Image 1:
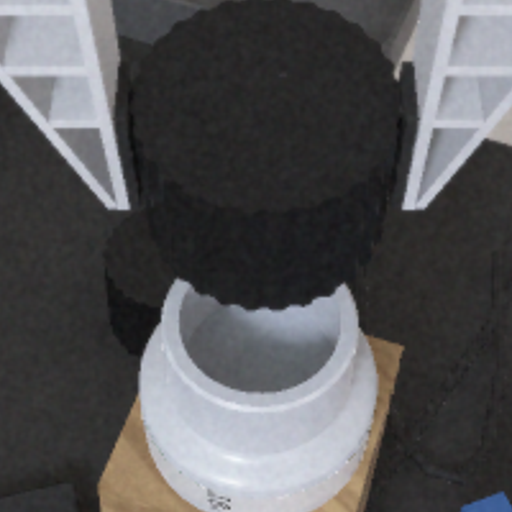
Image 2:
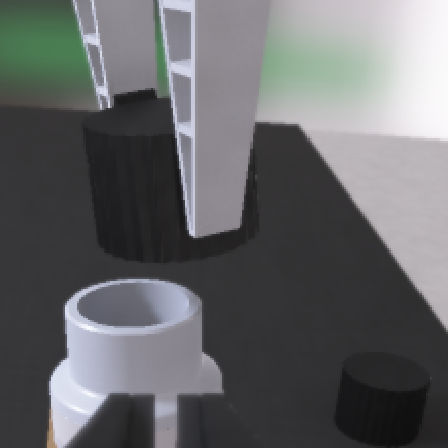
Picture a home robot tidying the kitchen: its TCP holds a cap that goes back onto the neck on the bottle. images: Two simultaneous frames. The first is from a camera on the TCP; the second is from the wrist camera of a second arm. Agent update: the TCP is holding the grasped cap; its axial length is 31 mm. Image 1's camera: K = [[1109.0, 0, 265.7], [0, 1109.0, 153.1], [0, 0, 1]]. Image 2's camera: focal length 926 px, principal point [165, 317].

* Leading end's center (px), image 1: [266, 204]
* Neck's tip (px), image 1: [259, 319]
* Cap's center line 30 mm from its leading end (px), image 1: [266, 101]
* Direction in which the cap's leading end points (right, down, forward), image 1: [0.00, 0.57, 0.82]
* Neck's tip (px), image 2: [133, 303]
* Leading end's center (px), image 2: [177, 232]
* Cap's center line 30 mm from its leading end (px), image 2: [167, 118]
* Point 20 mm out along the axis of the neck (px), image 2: [130, 232]
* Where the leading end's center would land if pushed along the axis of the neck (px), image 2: [178, 296]
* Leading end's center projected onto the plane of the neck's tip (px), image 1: [264, 261]
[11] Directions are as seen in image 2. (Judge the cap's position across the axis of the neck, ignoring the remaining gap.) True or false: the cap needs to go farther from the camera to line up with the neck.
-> False
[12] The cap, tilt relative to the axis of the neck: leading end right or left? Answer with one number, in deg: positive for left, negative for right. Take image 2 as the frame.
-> -4.2
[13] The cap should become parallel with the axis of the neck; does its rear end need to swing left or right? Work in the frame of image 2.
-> Right
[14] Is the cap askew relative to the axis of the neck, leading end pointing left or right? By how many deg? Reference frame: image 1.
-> Right, 0.9 degrees
